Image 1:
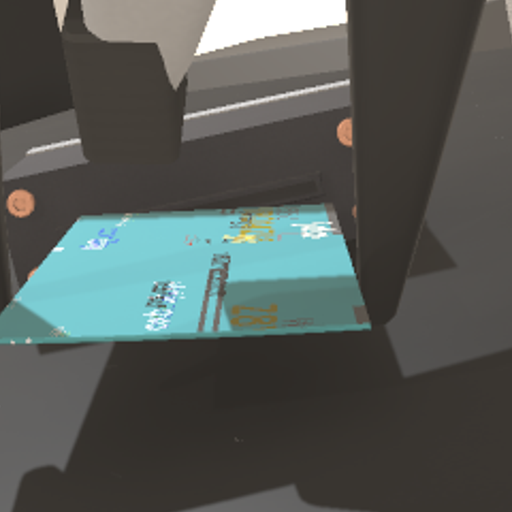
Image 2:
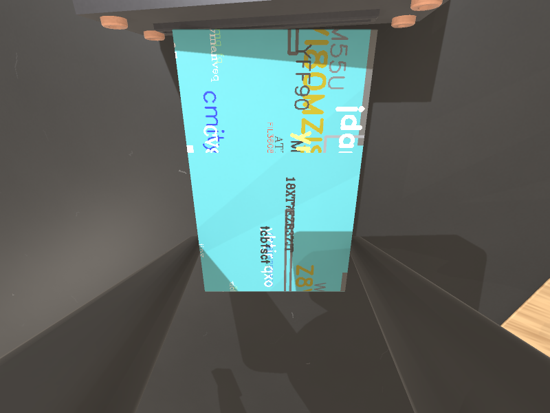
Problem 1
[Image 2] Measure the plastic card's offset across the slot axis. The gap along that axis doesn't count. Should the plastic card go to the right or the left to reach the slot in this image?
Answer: The left
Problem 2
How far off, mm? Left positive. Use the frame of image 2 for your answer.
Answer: -4 mm
